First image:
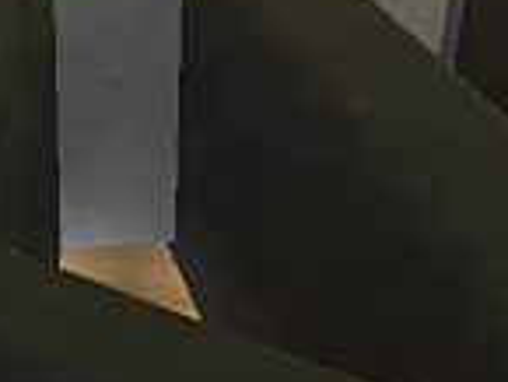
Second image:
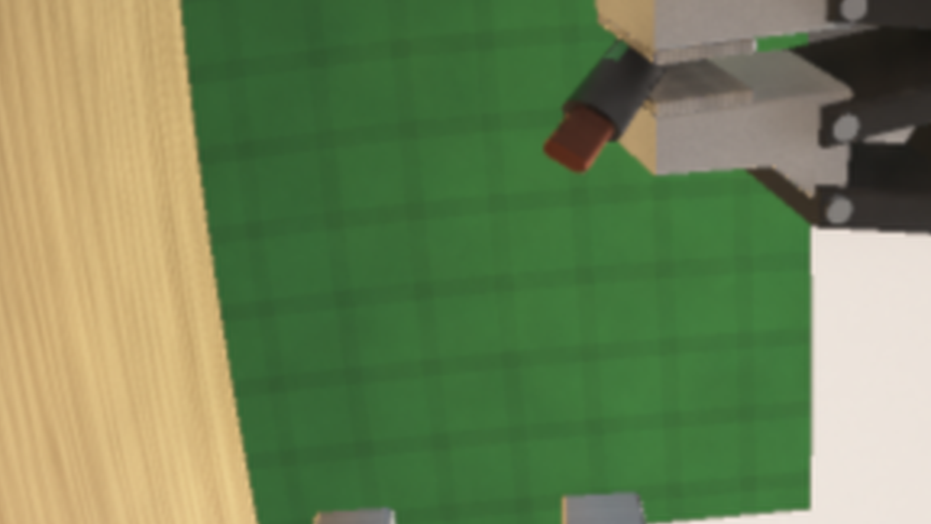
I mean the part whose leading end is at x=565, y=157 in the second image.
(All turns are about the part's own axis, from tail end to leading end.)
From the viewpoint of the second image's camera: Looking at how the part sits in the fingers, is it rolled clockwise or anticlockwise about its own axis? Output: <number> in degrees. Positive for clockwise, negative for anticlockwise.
30

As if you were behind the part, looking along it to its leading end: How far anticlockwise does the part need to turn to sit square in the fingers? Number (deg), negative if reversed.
-30
